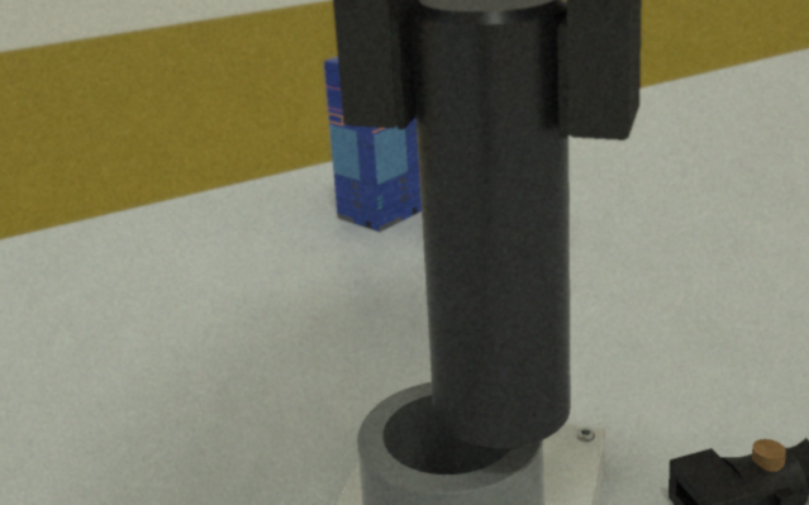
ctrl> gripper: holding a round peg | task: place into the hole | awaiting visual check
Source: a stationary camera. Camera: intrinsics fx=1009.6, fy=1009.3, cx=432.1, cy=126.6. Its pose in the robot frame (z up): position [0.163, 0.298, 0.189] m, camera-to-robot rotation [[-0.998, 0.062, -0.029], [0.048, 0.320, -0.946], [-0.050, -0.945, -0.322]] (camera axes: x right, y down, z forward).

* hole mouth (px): (450, 431)
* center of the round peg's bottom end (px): (501, 412)
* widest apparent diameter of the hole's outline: 134 px
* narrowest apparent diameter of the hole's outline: 81 px
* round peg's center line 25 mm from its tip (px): (498, 315)
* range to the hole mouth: 24.6 cm
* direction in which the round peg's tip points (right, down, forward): [0.05, 0.95, 0.32]
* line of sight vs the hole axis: 54°
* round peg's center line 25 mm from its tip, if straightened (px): (498, 315)
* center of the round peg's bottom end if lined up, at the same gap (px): (448, 405)
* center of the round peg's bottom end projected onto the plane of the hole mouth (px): (502, 438)
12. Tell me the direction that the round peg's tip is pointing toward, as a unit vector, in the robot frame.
[0.00, 0.00, -1.00]
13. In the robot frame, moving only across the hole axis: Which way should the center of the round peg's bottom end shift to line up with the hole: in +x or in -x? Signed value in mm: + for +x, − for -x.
+12
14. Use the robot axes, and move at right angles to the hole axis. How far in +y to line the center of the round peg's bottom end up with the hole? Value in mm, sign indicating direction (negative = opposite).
-4
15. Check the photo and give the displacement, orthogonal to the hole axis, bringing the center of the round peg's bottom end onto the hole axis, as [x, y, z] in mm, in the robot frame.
[11.8, -4.3, 0.0]
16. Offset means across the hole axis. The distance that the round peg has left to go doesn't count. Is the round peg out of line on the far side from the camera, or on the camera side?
On the camera side, 4 mm.
